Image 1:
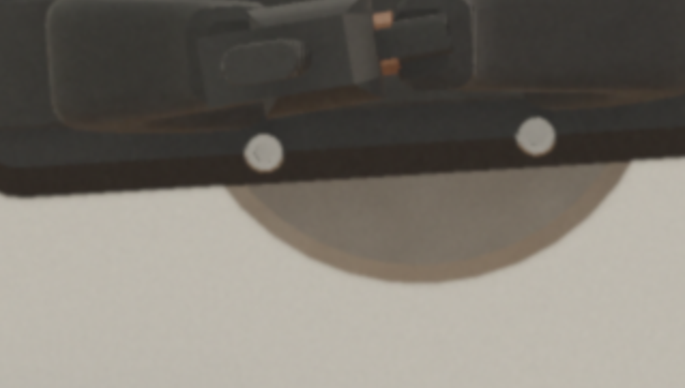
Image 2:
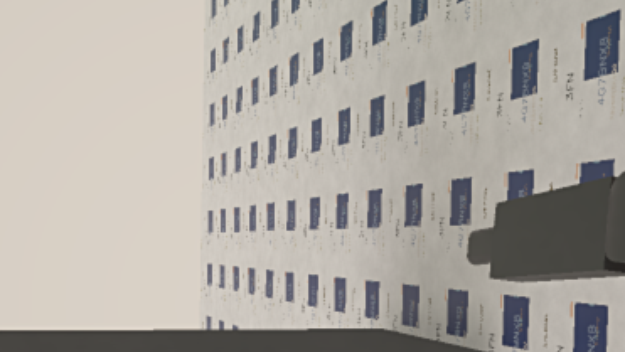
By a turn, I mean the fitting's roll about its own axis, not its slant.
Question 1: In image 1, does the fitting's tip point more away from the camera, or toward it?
Toward

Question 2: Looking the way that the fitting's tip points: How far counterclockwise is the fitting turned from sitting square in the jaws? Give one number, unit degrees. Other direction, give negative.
-6
